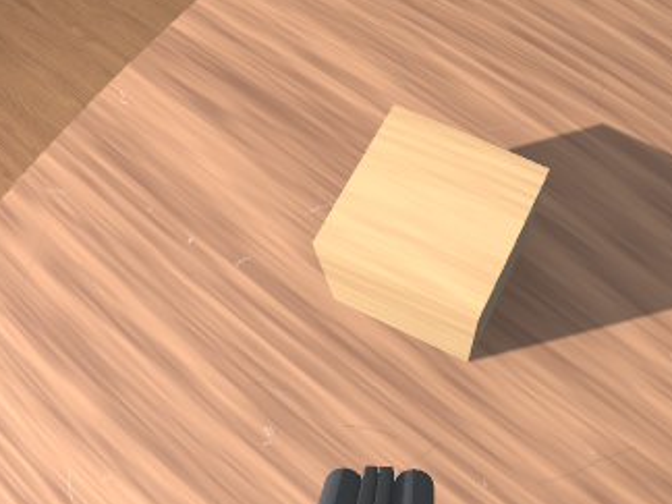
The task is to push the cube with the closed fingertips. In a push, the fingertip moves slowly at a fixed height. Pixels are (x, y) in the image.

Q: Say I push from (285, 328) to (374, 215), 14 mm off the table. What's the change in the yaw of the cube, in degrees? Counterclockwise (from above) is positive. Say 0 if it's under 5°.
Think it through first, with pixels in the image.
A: In the image, it goes mostly up.
The center of mass is at (433, 238). Projected to the push's height, it's at (432, 251).
The push's line passes left of the center of mass.
Pushing up, left of the center of mass, turns it clockwise.
Answer: -32
